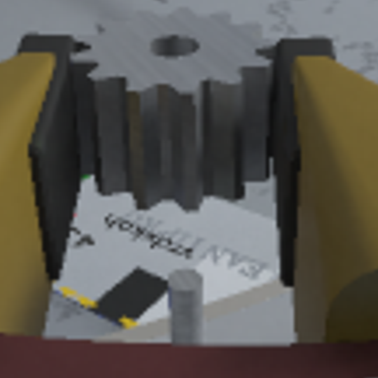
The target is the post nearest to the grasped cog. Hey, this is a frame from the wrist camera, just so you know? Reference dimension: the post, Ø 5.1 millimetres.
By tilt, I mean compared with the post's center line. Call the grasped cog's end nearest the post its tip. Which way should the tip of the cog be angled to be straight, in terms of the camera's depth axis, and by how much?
Away from the camera, 2.7°
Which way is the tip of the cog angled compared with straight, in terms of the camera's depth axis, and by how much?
Toward the camera, 2.7°
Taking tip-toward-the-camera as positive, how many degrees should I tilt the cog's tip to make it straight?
-2.7 degrees
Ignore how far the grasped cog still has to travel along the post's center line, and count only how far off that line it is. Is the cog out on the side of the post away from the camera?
No
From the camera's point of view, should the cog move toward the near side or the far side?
Toward the far side.
